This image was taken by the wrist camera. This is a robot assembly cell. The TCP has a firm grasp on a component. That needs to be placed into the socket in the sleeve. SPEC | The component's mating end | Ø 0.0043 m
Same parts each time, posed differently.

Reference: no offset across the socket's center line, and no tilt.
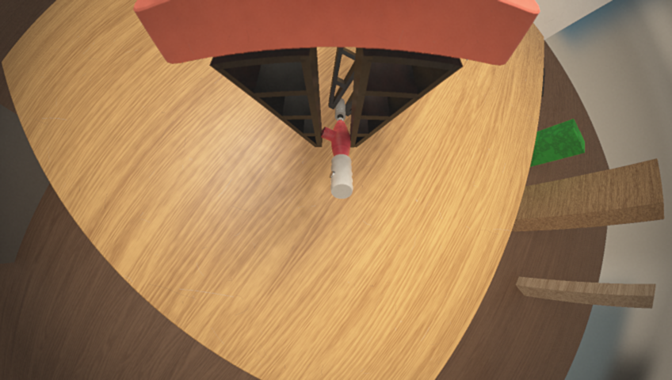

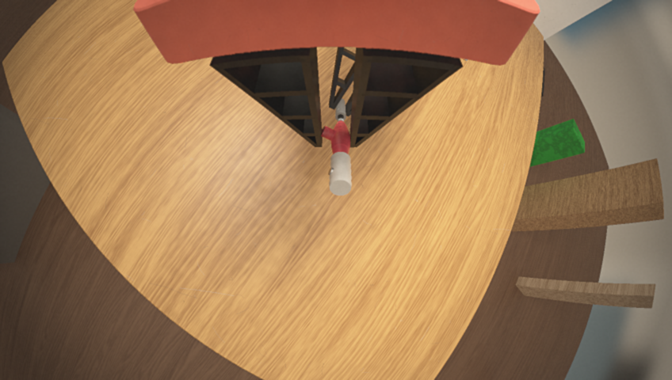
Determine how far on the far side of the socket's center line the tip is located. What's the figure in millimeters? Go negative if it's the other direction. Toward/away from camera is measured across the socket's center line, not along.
0

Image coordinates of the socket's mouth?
(340,116)

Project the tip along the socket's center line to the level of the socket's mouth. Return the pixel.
(340,116)

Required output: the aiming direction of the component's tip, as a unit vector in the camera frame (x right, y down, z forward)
[0.02, -0.68, 0.73]

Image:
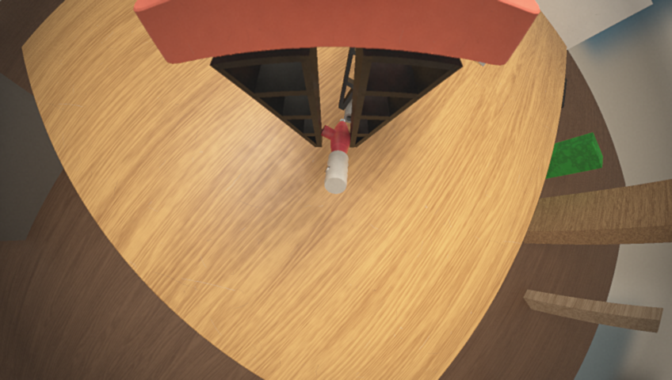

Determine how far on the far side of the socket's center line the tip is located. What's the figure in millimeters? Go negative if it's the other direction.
2

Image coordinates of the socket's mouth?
(349,118)

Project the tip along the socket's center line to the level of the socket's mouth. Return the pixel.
(342,120)

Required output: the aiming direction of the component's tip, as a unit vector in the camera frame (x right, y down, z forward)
[0.07, -0.67, 0.74]

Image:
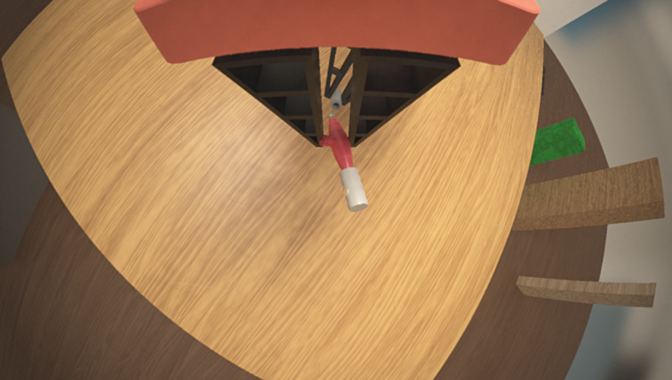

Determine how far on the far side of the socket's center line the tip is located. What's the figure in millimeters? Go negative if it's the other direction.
2

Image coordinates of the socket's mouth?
(336,105)

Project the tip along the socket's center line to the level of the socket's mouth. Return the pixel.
(331,108)

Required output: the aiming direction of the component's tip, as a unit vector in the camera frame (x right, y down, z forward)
[-0.22, -0.87, 0.44]

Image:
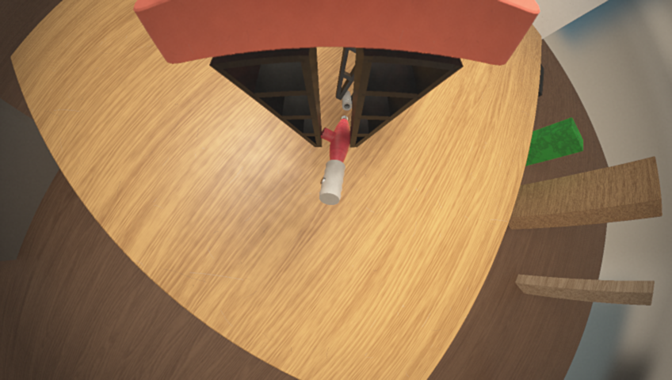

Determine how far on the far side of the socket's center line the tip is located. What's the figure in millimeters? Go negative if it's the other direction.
-5

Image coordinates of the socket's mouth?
(347,106)

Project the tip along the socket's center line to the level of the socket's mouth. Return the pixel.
(343,101)

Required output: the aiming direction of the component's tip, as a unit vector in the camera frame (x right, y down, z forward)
[0.14, -0.78, 0.60]
